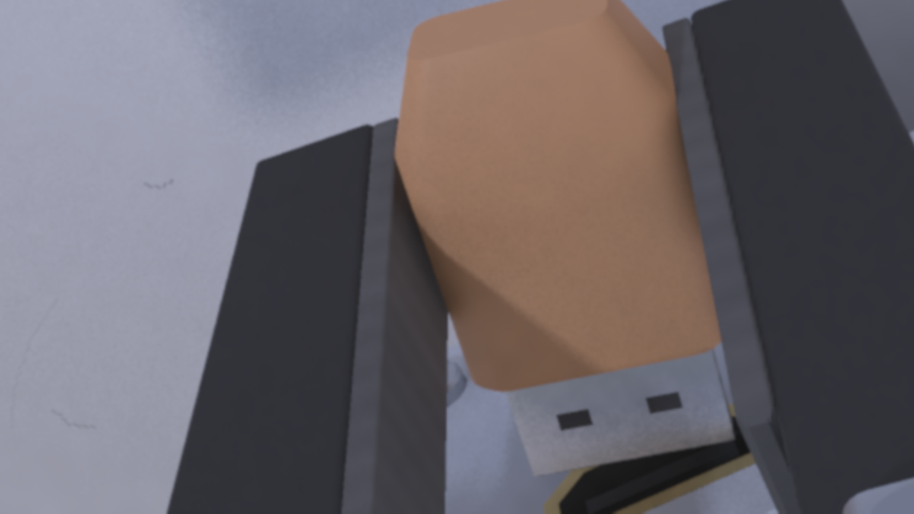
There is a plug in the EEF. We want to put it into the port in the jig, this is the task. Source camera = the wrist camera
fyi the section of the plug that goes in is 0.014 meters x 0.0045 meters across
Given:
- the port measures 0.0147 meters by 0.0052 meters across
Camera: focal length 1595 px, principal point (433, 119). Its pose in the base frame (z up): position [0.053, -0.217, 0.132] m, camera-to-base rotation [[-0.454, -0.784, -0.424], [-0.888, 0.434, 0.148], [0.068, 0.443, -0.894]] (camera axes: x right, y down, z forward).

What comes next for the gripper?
Tilt the plug's back end 11 degrees left, pivoting on its tip. Roll it 8 degrees counterclockwise, as seen from its back end. Shift the plug 2.0 mm closer to the camera. Then slide it straight in.
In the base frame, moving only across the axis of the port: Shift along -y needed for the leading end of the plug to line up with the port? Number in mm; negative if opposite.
0.7
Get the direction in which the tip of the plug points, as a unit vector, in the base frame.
[-0.98, 0.18, 0.04]
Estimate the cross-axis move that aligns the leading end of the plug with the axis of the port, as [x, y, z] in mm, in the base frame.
[0.0, -0.7, 2.0]
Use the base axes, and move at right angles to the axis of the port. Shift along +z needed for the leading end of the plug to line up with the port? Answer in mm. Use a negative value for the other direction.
2.0
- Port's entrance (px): (655, 467)
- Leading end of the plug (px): (633, 440)
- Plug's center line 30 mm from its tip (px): (519, 59)
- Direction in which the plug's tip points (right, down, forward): [0.29, 0.87, 0.41]
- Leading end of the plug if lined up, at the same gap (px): (648, 453)
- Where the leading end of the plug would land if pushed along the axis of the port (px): (640, 453)
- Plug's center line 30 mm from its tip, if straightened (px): (437, 100)
